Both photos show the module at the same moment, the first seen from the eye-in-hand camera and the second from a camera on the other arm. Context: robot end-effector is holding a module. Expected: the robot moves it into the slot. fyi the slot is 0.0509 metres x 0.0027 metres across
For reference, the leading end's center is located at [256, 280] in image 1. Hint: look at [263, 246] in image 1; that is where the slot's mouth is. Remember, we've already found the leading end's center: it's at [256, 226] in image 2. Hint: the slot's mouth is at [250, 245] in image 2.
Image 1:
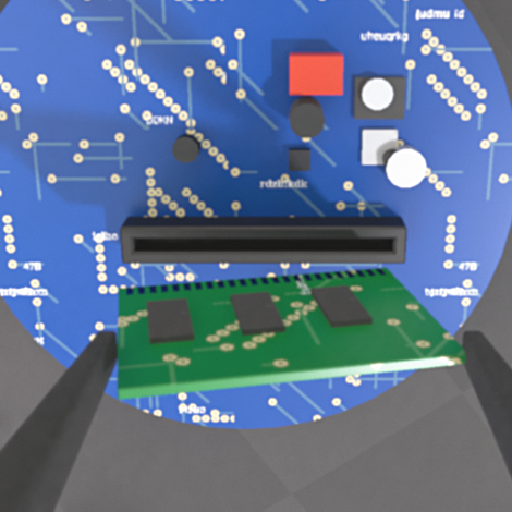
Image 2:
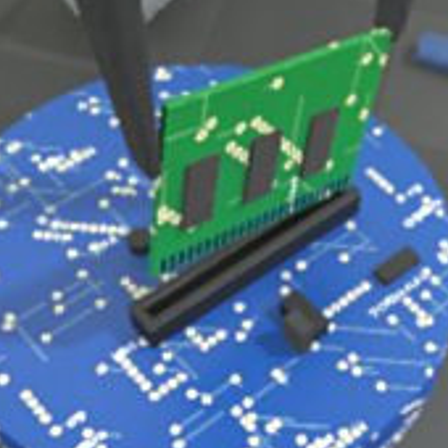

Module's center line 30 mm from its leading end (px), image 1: [290, 352]
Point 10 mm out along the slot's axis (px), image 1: [261, 264]
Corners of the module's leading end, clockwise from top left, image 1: [121, 287], [383, 267], [383, 275], [121, 295]
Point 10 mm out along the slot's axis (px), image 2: [250, 215]
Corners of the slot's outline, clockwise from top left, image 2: [144, 307], [338, 182], [346, 190], [152, 316]
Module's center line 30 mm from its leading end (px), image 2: [280, 99]
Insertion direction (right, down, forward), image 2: [-0.10, 0.52, 0.85]
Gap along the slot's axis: 10.2 mm
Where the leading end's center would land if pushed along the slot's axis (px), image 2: [257, 257]
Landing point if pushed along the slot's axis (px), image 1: [258, 260]
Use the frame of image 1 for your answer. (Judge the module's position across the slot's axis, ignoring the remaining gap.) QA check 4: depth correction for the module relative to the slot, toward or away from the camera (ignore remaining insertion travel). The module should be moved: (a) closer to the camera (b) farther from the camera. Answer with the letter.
a
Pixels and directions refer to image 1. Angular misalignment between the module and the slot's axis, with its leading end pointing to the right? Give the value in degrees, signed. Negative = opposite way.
-11.6
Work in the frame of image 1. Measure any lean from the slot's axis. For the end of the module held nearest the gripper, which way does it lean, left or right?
right
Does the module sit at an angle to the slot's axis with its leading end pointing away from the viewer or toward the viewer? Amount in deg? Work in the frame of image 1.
Away, 2.8°
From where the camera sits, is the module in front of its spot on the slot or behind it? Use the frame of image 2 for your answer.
in front
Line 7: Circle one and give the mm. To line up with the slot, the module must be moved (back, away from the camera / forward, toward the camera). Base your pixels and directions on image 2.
Back, away from the camera, 3.0 mm
